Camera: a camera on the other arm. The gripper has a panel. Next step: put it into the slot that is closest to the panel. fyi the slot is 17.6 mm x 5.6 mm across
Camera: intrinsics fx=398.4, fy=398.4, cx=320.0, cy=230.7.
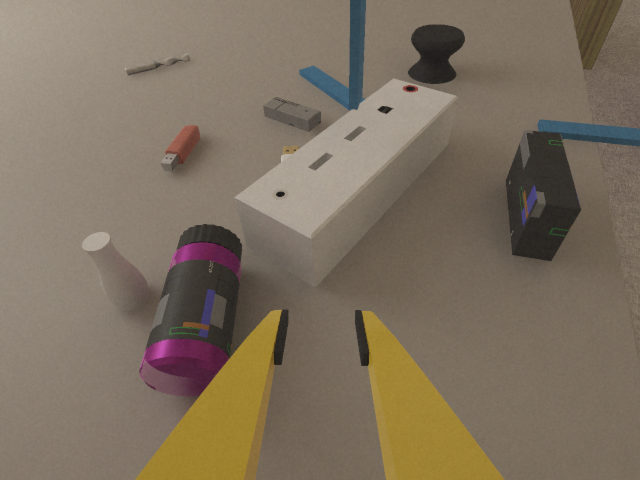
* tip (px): [355, 102]
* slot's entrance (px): [355, 133]
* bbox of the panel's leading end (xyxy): [348, 95, 362, 110]
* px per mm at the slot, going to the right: 1.6
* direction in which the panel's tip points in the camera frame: [0.04, 0.70, 0.72]
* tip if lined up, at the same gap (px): [356, 103]
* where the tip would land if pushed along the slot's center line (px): [354, 132]

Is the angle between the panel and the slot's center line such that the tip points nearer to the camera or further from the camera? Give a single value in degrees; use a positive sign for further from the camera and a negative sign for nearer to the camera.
0

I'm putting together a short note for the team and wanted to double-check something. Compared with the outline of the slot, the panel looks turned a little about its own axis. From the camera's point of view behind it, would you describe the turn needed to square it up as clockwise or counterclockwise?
Clockwise
